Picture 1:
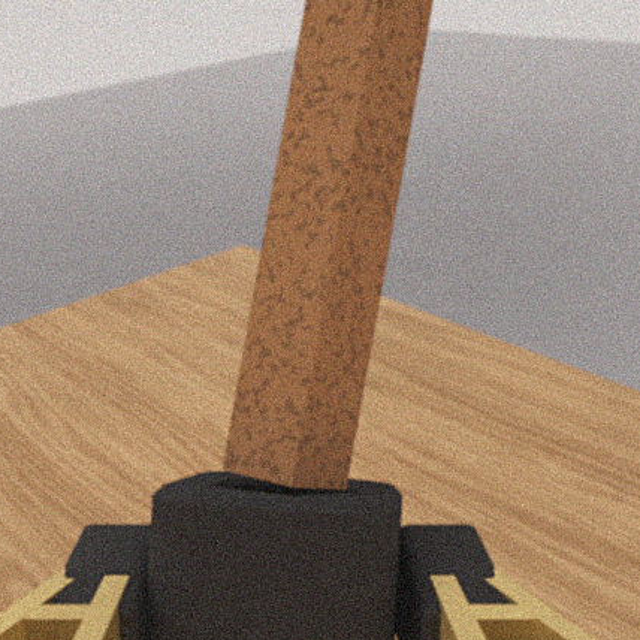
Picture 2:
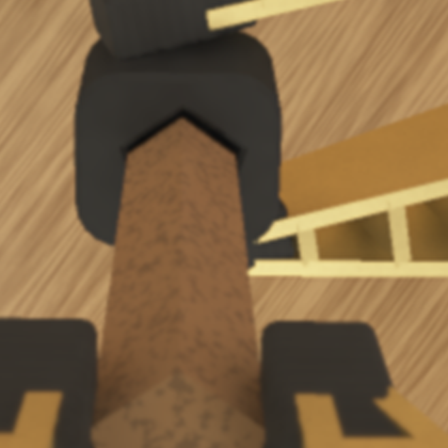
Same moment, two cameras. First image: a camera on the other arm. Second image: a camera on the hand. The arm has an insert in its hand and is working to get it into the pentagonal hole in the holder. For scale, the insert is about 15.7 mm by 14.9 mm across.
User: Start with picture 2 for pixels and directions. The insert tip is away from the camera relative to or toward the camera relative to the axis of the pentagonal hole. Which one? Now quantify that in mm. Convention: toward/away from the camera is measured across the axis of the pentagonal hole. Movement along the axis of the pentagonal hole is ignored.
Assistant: 0 mm
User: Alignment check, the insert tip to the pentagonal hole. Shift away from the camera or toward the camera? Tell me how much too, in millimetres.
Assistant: 0 mm
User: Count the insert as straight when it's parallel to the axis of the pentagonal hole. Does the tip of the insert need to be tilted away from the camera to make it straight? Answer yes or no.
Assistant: no
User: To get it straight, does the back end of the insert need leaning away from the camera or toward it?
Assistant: Away from the camera
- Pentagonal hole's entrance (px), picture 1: (283, 486)
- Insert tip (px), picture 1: (282, 476)
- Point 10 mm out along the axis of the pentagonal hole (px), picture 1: (287, 406)
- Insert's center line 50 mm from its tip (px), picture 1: (351, 85)
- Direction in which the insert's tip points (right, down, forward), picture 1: [-0.17, 0.98, 0.01]
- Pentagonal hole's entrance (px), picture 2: (183, 166)
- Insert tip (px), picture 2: (181, 172)
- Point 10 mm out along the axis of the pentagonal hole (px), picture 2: (183, 197)
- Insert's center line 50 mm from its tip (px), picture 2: (179, 314)
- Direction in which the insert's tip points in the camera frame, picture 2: [0.00, -0.24, 0.97]
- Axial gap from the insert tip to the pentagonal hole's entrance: 1 mm
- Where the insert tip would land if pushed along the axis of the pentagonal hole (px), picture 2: (181, 168)
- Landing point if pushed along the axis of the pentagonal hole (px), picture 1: (281, 485)
